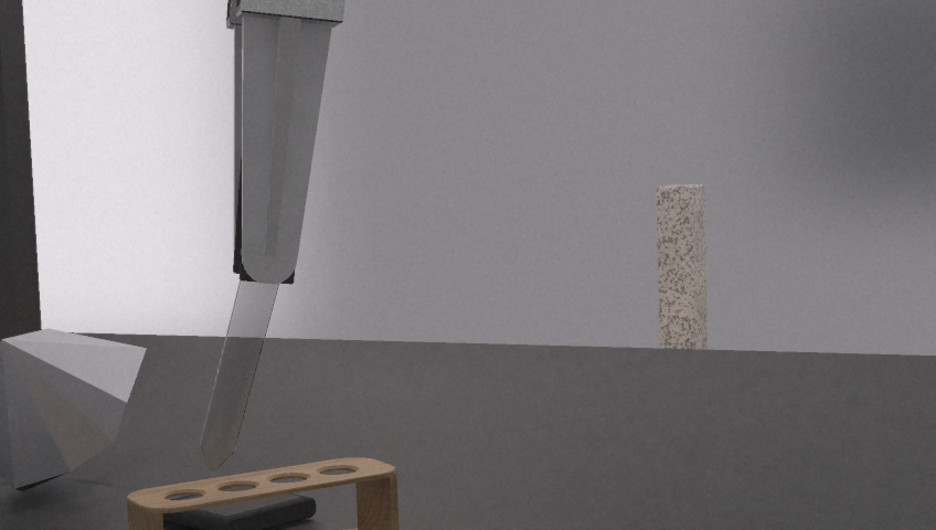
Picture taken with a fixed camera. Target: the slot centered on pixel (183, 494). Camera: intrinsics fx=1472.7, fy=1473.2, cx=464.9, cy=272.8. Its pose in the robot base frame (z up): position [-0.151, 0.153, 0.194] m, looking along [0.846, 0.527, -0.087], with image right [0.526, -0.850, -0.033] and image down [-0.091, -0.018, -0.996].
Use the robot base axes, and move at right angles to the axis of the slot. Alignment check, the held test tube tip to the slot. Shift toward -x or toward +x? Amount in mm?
6 mm -x

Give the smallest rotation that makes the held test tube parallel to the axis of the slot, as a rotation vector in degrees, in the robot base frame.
[-31, 15, 0]

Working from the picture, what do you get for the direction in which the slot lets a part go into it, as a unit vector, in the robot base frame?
[0.00, 0.00, -1.00]

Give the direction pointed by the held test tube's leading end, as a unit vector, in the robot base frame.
[0.25, 0.51, -0.82]

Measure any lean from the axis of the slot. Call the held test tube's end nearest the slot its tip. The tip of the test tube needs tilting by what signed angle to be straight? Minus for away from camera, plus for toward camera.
+33°

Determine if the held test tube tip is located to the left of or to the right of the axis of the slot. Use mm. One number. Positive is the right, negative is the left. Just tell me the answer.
10

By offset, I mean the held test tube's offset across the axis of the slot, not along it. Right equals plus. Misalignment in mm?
10 mm
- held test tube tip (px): [212, 468]
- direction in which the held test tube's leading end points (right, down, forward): [-0.28, 0.79, 0.55]
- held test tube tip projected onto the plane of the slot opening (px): [213, 492]
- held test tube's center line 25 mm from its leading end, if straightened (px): [208, 395]
